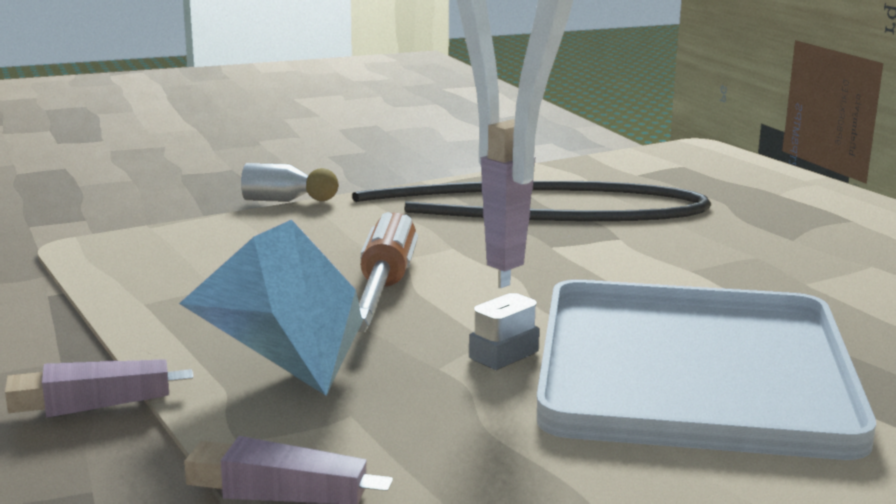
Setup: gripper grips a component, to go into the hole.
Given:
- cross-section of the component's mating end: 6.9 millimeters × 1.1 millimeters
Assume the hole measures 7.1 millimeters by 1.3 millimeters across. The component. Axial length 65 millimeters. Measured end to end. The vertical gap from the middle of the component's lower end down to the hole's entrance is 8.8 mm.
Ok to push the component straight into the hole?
Yes. It's lined up and straight, so push it straight in.
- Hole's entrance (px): x=503, y=307
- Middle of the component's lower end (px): x=504, y=286
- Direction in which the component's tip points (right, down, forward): [-0.01, 0.94, 0.34]
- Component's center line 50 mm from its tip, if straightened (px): x=508, y=163
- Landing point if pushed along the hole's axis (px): x=504, y=307
